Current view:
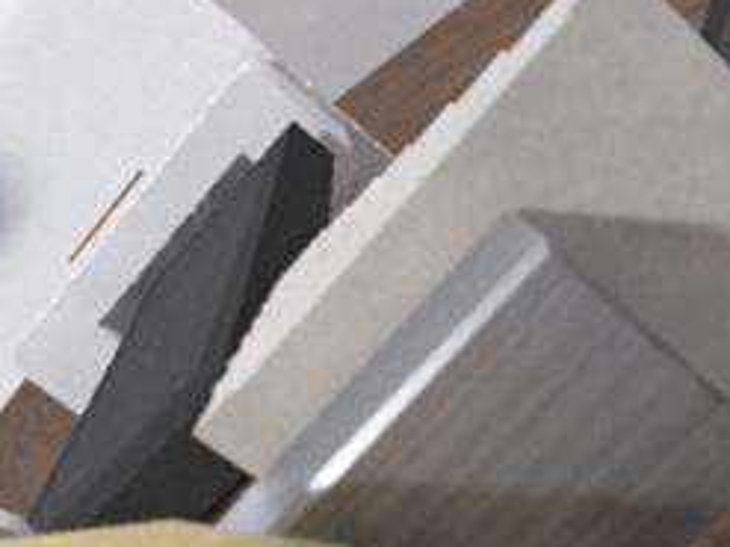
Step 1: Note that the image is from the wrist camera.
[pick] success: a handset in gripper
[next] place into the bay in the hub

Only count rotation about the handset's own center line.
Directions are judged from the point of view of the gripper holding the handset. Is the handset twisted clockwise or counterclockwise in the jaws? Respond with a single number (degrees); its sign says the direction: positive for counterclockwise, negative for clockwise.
0
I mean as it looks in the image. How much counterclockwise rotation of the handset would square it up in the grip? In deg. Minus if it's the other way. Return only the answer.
0
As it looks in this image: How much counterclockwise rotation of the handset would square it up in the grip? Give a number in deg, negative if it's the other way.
0
